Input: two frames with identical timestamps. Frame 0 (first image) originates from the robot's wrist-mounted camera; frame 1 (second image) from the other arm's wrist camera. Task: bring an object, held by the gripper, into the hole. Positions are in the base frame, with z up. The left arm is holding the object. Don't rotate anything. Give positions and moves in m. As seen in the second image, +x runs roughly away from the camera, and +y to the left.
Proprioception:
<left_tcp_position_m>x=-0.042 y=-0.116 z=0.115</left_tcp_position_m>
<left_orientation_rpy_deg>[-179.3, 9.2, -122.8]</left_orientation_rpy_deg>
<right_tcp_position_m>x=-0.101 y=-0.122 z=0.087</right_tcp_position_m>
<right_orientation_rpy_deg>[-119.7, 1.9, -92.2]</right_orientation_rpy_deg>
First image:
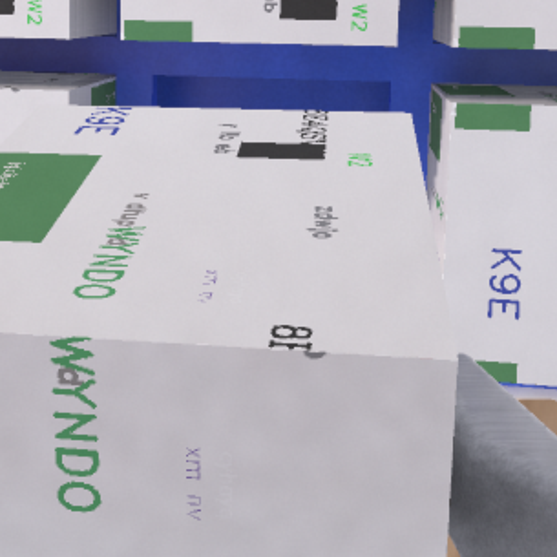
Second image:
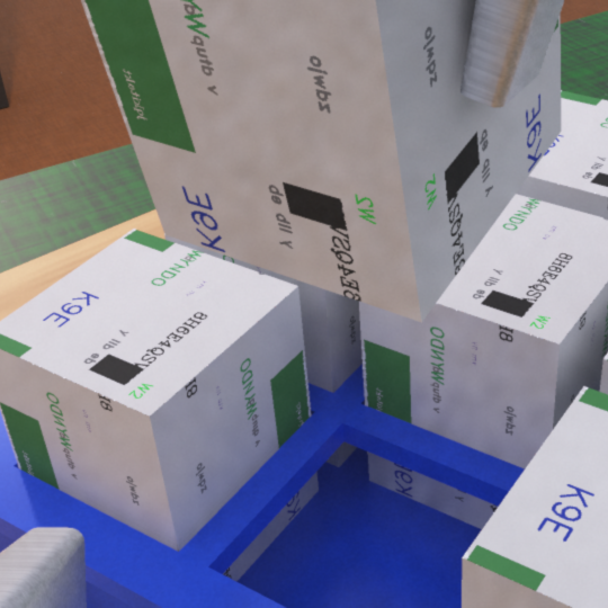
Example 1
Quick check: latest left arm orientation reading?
[-179.3, 9.2, -122.8]
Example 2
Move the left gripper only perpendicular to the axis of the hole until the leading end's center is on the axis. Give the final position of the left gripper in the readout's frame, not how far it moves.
x=-0.044 y=-0.115 z=0.115
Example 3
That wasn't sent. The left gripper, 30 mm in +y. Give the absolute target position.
x=-0.042 y=-0.086 z=0.115
